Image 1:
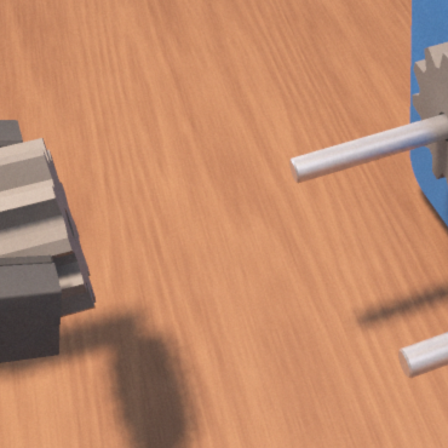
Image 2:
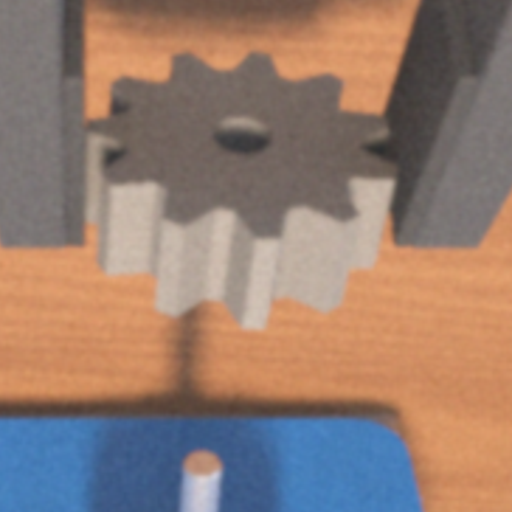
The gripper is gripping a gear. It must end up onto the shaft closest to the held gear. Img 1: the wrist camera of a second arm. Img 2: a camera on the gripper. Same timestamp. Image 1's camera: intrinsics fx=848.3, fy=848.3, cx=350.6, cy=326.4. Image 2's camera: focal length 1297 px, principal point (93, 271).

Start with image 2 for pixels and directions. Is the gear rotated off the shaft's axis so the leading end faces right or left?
left

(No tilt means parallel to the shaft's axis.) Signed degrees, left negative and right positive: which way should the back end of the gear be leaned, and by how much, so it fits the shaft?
-2.0°

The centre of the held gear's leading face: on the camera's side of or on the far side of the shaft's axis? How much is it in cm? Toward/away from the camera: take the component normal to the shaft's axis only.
camera's side, 0.3 cm

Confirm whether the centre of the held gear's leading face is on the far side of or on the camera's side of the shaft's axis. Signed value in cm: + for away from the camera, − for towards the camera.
-0.3

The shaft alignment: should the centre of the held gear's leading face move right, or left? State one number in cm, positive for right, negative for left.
-0.1

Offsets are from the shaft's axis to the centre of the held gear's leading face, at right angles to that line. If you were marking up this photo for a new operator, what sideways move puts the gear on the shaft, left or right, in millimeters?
Left, 1 mm
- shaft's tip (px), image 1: (293, 171)
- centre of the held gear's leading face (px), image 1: (70, 224)
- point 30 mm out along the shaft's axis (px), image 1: (170, 207)
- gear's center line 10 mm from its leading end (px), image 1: (24, 236)
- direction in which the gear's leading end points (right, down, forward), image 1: [0.94, -0.28, 0.21]
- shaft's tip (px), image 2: (202, 464)
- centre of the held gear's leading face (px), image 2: (229, 224)
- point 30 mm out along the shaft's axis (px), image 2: (214, 329)
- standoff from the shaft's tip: 5.2 cm
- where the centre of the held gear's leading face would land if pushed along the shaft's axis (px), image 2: (206, 479)
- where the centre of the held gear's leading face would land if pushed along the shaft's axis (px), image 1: (291, 160)
